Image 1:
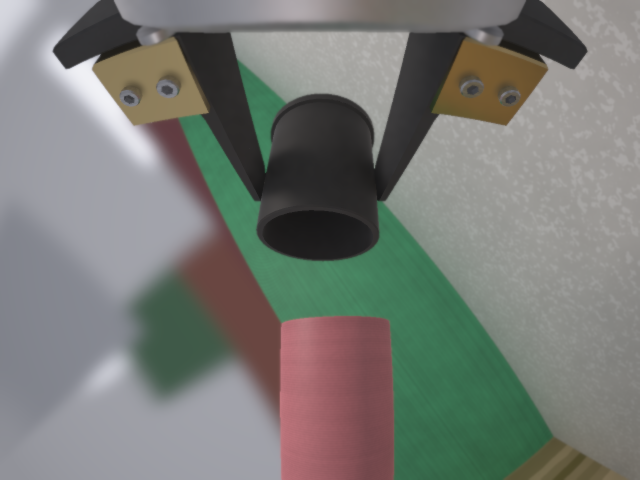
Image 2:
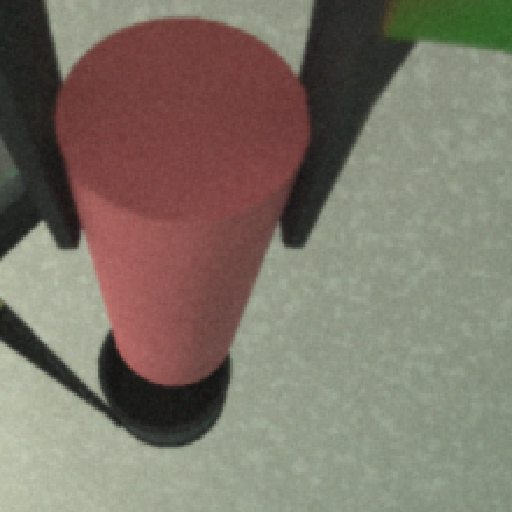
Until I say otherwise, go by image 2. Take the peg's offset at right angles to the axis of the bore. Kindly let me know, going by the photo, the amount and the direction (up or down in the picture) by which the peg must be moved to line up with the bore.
Down, 5.3 mm
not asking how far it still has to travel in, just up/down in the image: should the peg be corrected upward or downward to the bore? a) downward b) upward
a
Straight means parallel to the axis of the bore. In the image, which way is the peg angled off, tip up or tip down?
Tip down
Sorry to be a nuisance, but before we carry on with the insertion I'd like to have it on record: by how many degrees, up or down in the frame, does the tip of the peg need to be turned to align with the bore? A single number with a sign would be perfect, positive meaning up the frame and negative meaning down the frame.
+2.4°
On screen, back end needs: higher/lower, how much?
Lower, 2.4°
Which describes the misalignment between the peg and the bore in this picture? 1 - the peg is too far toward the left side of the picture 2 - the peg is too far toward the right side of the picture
2
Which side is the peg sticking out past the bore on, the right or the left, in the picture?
right
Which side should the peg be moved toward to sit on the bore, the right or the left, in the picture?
left
